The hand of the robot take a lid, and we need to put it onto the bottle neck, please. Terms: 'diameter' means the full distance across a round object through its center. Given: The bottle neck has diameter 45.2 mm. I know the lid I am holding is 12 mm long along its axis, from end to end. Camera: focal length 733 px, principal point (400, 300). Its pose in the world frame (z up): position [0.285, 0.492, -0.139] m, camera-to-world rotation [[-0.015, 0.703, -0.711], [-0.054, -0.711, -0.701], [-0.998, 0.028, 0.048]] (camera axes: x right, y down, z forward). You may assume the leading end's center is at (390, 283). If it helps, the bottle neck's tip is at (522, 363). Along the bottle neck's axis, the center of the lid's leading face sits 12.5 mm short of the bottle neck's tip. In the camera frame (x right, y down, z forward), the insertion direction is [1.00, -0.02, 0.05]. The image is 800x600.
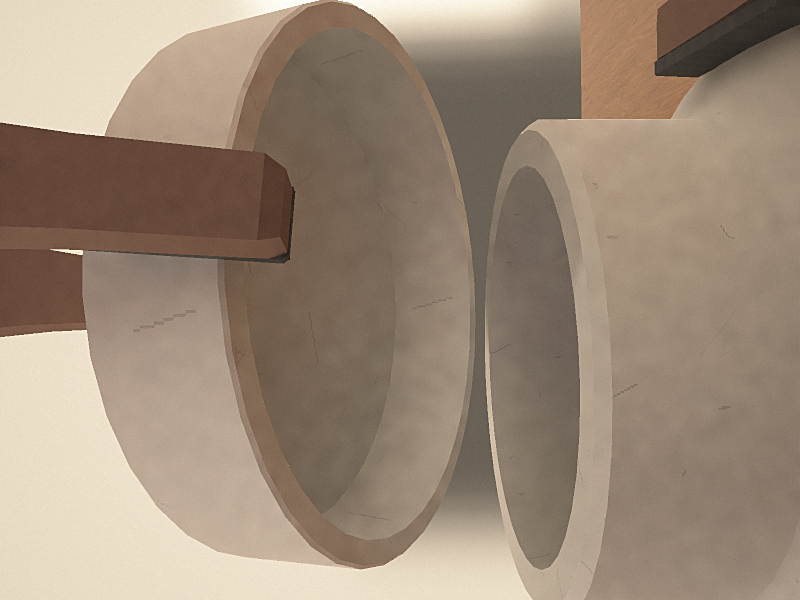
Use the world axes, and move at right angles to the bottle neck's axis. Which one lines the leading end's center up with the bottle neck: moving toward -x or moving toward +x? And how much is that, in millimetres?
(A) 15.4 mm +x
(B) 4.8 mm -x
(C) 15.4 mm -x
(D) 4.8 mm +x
D
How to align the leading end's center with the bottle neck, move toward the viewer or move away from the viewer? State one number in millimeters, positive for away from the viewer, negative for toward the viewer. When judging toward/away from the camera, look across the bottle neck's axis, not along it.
1.2
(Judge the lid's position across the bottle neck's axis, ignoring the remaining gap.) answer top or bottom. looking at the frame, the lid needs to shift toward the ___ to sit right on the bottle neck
bottom
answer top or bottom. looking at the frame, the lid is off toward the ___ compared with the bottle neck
top
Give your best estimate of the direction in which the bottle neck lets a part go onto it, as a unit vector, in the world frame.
[-0.06, -0.08, -1.00]
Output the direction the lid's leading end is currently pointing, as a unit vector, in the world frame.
[0.24, 0.28, -0.93]
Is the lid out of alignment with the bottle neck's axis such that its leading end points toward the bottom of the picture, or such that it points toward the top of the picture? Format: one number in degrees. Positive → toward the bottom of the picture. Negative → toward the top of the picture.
-1
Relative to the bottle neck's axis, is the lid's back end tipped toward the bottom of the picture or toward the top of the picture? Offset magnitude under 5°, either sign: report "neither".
neither
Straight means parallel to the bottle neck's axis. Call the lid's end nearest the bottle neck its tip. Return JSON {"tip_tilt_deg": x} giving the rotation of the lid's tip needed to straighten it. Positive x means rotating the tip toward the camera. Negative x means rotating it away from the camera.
{"tip_tilt_deg": -27}
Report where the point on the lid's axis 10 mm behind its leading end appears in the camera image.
(299, 289)
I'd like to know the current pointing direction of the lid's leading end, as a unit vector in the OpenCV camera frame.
[0.91, -0.06, -0.41]
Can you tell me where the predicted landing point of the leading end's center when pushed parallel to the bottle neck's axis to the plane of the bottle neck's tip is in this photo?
(523, 281)
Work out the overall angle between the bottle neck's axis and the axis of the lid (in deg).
27°
